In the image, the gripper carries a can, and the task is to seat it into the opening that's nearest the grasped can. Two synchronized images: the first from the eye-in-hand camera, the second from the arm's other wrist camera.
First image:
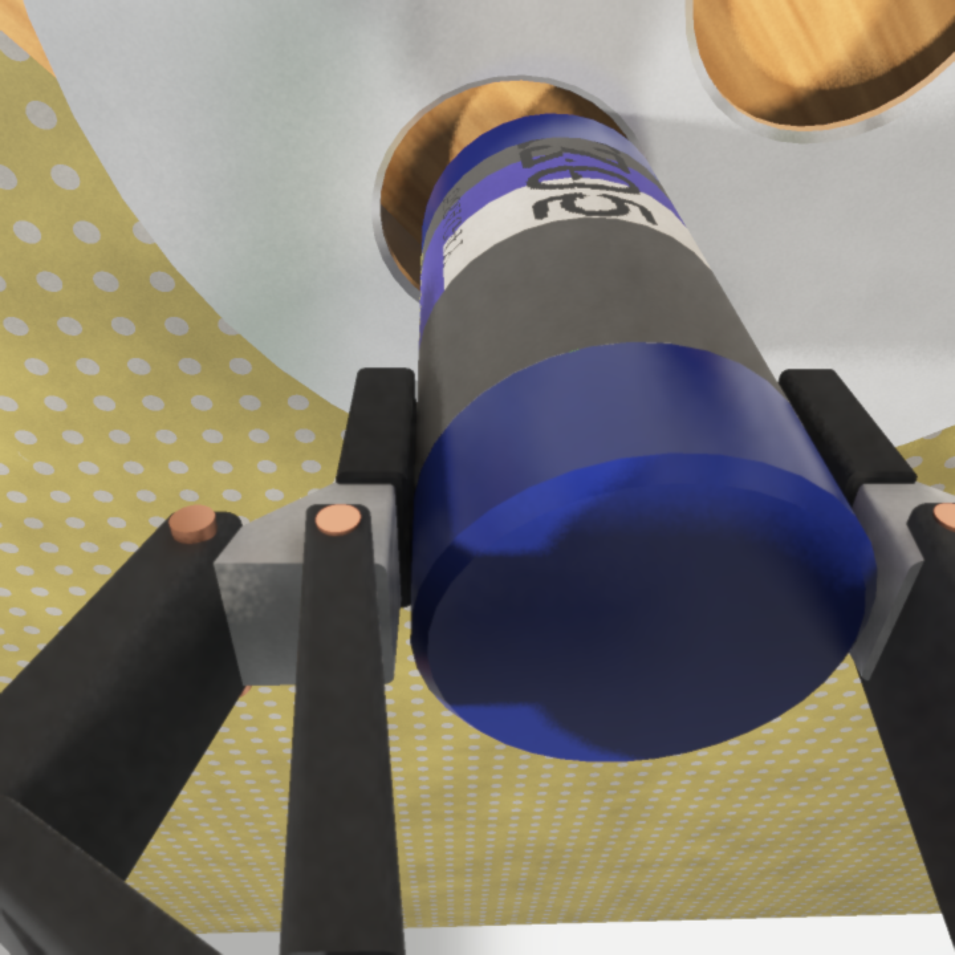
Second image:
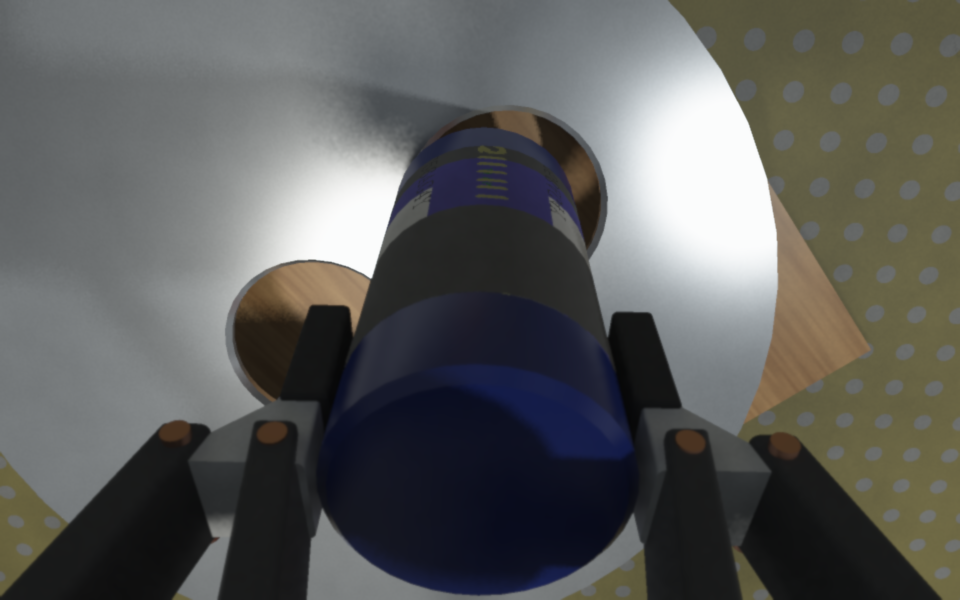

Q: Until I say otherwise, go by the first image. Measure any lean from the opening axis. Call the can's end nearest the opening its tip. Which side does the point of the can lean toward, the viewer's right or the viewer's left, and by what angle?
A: The viewer's left, 2°

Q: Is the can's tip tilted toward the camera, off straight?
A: No.

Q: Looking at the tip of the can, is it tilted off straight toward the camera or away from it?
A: Away

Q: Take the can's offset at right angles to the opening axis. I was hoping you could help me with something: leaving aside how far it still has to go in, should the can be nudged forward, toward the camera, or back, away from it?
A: forward

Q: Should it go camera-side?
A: Yes.

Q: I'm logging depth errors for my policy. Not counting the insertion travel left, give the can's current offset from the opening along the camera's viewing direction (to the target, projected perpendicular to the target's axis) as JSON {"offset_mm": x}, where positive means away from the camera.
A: {"offset_mm": 1.9}

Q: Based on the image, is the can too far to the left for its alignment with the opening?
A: No

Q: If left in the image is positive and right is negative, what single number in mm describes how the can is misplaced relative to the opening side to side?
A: -6.2 mm

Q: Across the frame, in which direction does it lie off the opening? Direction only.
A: right
